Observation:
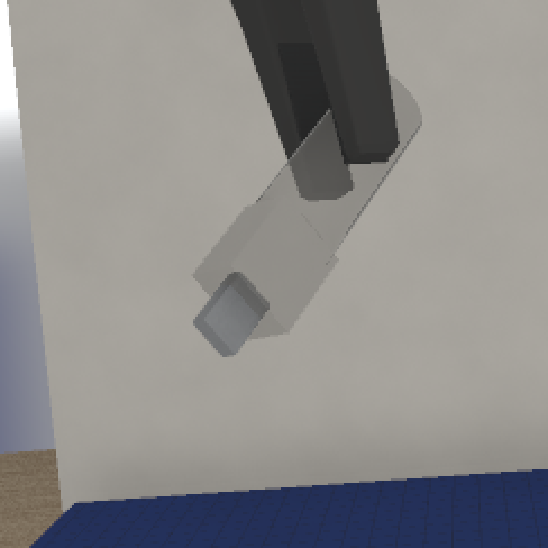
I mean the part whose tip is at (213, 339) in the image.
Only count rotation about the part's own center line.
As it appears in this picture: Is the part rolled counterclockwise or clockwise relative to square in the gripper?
Clockwise
